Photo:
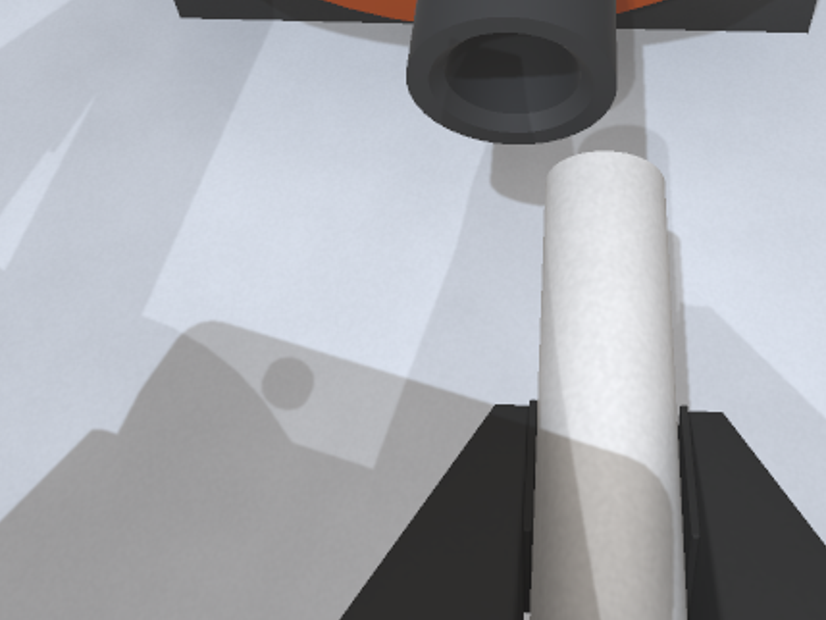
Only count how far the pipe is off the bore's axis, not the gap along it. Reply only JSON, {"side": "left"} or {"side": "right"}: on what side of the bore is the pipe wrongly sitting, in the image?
{"side": "right"}

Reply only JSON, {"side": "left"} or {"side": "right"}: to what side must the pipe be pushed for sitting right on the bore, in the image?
{"side": "left"}

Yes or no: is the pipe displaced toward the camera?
No

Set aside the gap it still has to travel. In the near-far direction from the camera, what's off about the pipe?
It's too far from the camera.
